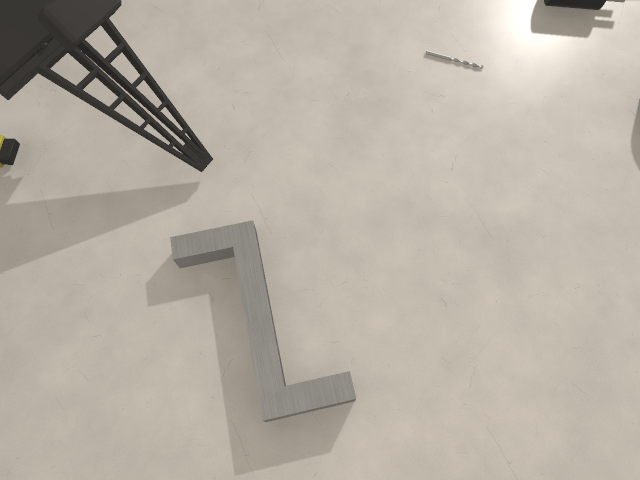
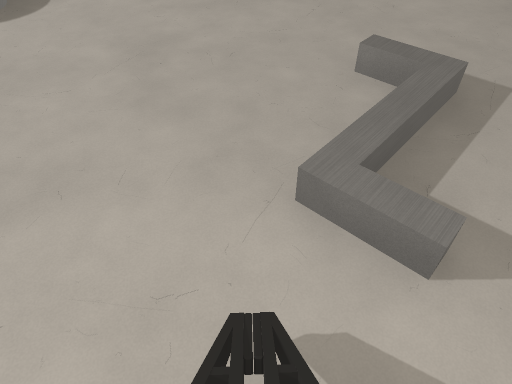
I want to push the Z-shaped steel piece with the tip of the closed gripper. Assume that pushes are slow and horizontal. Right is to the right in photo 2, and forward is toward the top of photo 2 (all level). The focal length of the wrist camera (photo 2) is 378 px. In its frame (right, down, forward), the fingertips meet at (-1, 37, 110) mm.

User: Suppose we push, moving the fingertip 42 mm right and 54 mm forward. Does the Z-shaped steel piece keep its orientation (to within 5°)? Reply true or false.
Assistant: true

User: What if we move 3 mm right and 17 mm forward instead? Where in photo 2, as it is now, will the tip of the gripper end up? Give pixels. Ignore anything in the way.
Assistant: (263, 271)
